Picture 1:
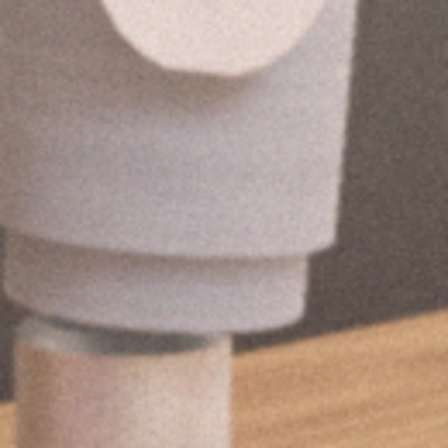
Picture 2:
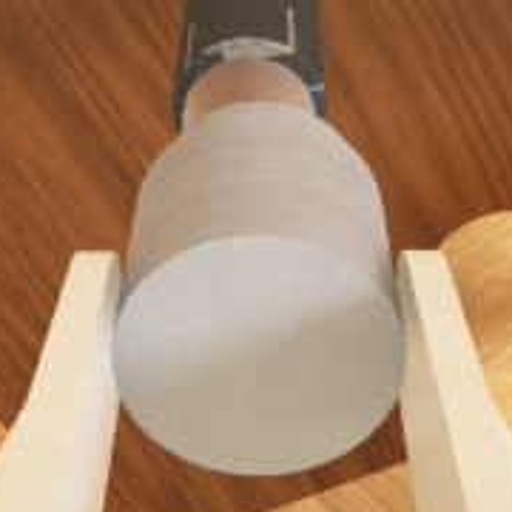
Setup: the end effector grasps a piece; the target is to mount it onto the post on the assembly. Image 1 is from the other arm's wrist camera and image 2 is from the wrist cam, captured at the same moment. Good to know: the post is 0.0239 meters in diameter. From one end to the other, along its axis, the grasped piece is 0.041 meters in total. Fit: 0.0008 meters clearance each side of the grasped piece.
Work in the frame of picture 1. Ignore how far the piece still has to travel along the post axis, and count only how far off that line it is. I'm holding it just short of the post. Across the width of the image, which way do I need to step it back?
To the left.
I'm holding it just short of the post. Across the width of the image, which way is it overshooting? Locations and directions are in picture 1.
To the right.
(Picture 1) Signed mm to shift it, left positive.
3 mm
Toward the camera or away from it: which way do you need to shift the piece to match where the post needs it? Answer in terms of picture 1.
Away
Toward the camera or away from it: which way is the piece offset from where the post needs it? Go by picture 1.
Toward
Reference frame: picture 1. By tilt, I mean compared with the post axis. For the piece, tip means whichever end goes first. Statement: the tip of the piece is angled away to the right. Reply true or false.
false
